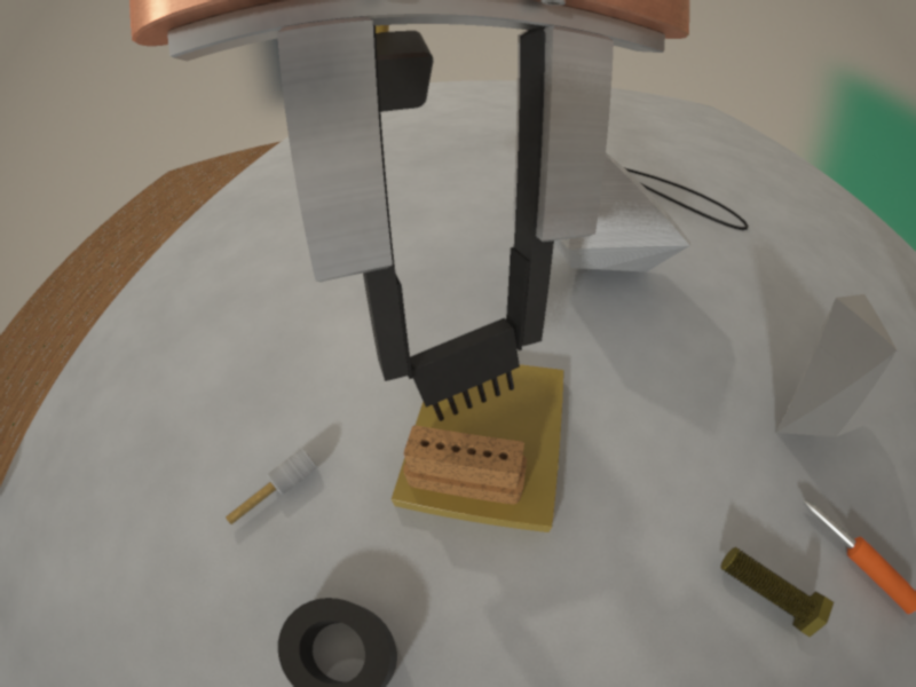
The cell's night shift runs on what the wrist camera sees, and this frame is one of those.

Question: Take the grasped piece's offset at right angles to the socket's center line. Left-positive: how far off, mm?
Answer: -4.8 mm
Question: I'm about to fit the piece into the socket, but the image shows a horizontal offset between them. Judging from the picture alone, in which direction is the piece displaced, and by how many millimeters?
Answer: Right, 4.8 mm.
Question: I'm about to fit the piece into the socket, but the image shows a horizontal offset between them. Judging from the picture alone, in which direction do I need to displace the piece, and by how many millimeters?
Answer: Left, 4.8 mm.
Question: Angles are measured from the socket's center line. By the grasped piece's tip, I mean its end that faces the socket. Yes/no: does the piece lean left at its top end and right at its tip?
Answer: yes
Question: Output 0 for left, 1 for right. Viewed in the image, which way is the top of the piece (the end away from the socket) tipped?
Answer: 0
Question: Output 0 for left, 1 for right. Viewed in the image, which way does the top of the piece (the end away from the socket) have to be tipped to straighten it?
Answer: 1
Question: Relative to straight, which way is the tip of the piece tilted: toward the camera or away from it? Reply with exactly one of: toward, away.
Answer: toward
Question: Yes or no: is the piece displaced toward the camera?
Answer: No
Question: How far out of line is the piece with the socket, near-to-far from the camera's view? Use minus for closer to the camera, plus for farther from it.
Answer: +15.1 mm
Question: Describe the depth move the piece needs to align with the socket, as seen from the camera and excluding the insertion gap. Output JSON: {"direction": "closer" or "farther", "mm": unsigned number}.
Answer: {"direction": "closer", "mm": 15.1}
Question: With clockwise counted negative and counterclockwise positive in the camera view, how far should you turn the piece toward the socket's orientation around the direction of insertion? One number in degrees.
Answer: -33°
